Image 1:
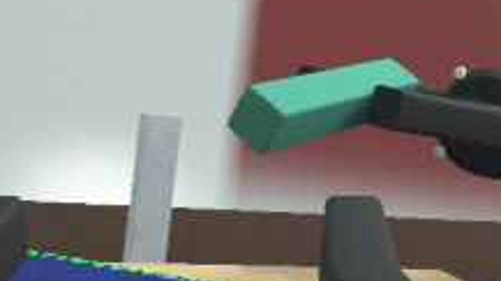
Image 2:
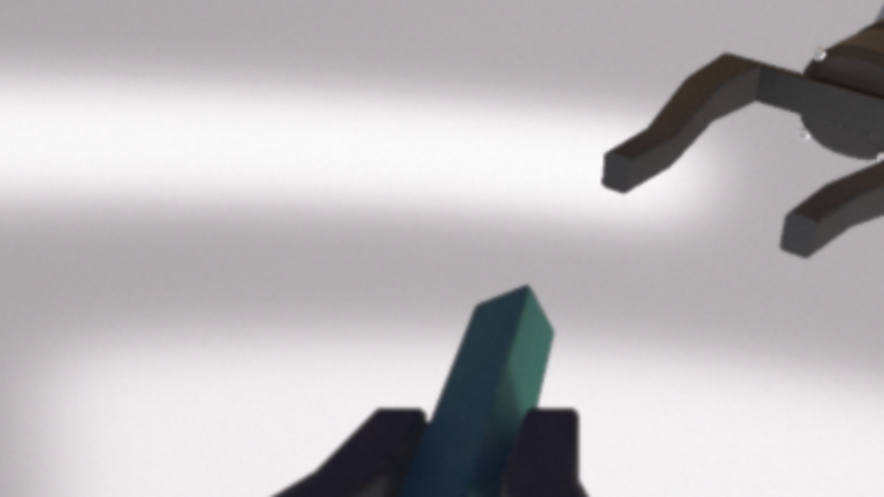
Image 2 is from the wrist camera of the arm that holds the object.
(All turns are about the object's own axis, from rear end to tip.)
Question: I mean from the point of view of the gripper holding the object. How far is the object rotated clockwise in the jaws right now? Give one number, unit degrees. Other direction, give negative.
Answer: -23.6

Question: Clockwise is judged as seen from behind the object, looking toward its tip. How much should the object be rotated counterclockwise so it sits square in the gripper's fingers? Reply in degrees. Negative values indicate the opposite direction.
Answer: -23.6

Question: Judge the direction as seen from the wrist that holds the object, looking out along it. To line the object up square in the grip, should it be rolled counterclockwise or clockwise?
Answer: clockwise
